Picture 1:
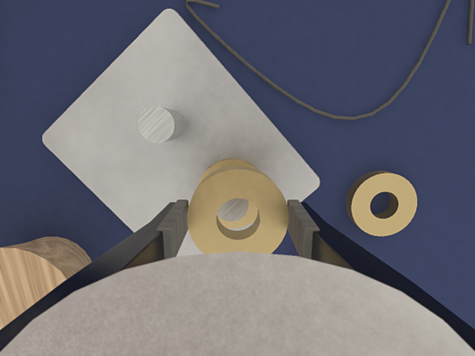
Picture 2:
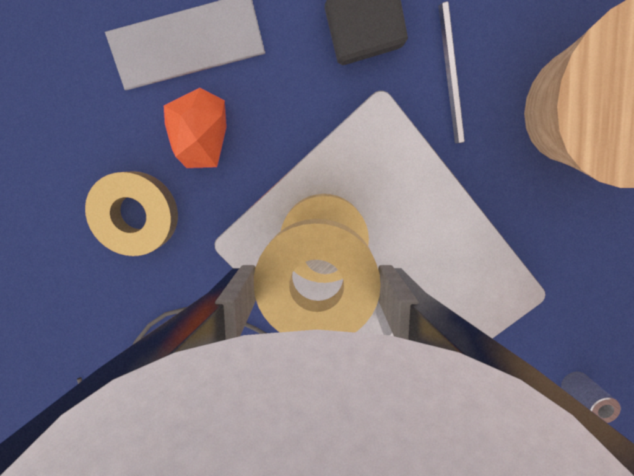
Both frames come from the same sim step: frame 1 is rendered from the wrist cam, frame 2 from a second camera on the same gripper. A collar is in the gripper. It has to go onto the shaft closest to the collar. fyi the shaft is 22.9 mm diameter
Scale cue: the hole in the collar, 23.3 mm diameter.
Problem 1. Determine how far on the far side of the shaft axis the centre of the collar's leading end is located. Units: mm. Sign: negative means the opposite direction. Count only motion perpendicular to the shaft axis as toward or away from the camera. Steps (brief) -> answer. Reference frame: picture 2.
Picture 2: leading end at [317, 276], shaft at [325, 253]
Picture 1: leading end at [237, 211], shaft at [231, 205]
Let g be the gap along the axis, d the offset away from picture 2's camera, and s the offset to the right in picture 2
s ≈ -4.2 mm
In picture 2 it looks 10.2 mm out along the axis: 0.28 g + 0.96 d + 0.04 s = 10.2
In picture 1 it looks 3.4 mm out along the axis: 0.28 g - 0.95 d + 0.12 s = 3.4
Solving: g = 25.4 mm, d = 3.4 mm
=> 3.4

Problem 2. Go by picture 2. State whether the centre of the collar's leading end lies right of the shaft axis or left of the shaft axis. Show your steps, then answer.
Leading end at [317, 276], shaft at [325, 253]
Gap along the axis ≈ 25.3 mm
Pushed straight on, it lands at [317, 260]
Its miss has a component of 7.9 px left
Scale that way ≈ 1.9 px/mm
Offset = 7.9 / 1.9 = 4.2 mm
=> left

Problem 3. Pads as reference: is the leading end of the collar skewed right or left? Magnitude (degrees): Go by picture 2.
right, 2 degrees
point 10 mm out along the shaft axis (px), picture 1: [230, 209]
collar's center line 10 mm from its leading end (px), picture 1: [238, 217]
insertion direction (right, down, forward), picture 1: [0.00, -0.19, 0.98]
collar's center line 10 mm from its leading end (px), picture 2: [316, 284]
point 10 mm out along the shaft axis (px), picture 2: [325, 259]
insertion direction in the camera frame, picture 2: [0.00, -0.24, 0.97]
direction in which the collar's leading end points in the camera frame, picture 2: [0.04, -0.21, 0.98]
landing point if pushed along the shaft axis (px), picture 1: [237, 199]
